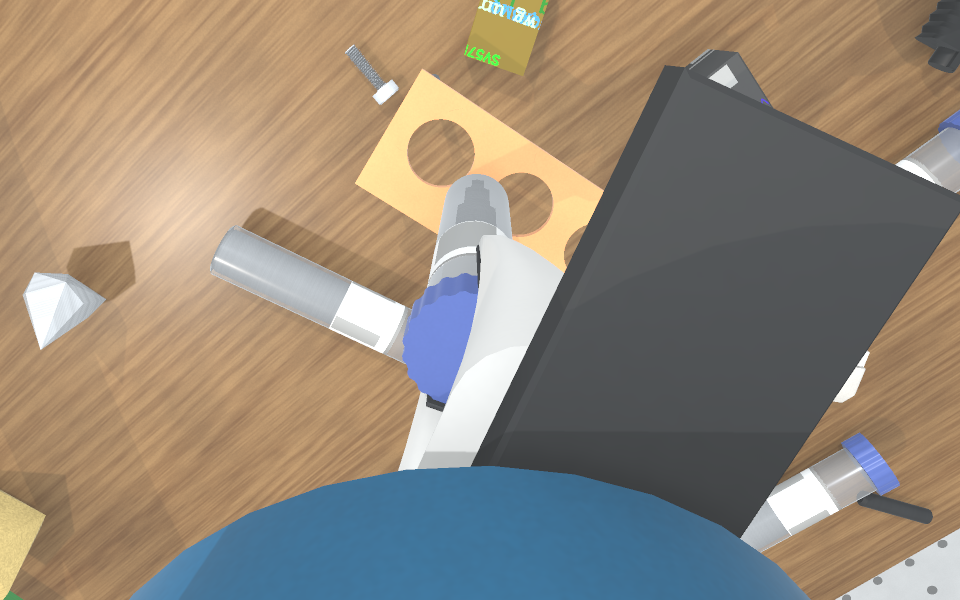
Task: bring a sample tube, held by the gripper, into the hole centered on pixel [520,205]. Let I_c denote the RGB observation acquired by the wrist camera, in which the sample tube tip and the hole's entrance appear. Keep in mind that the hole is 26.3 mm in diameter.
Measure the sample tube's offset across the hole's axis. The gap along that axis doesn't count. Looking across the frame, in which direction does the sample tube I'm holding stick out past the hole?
To the left.
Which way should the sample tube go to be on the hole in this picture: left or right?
right
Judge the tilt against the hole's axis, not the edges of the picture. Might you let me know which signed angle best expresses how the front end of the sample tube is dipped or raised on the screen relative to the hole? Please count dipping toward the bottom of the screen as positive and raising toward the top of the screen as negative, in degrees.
-3°
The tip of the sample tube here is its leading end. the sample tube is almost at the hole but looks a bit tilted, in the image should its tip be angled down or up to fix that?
its tip should be angled down.
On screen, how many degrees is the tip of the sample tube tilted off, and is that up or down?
3°, up
